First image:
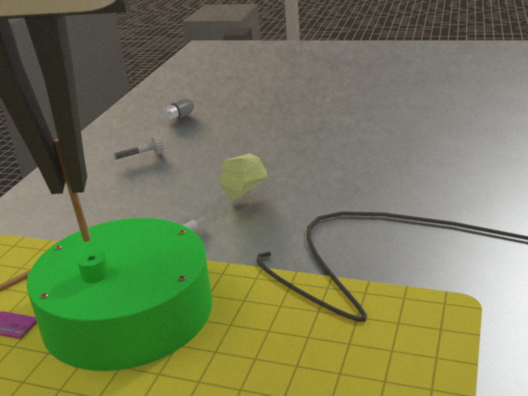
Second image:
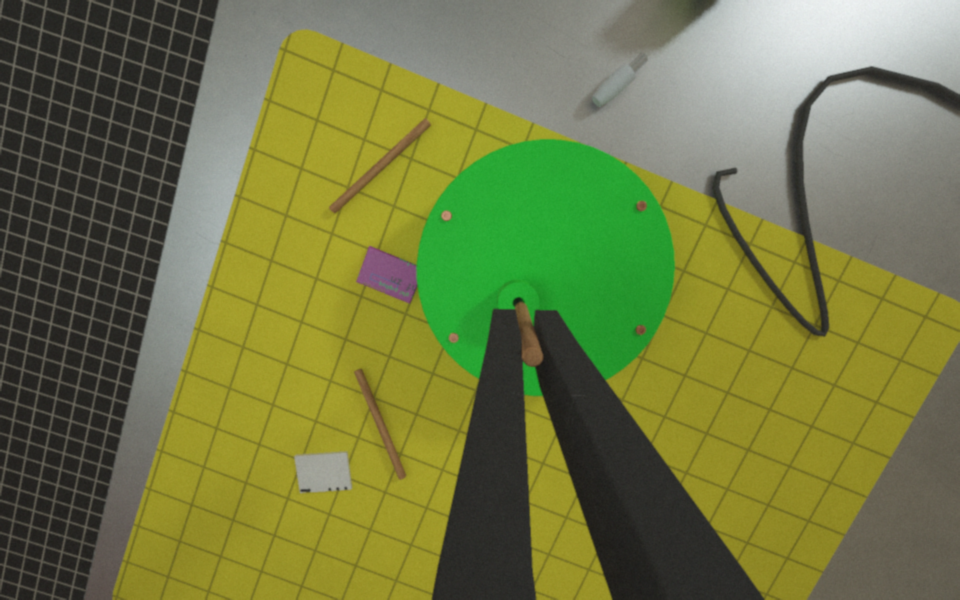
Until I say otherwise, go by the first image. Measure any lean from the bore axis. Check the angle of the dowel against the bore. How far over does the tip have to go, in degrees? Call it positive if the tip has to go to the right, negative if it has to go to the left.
-2°
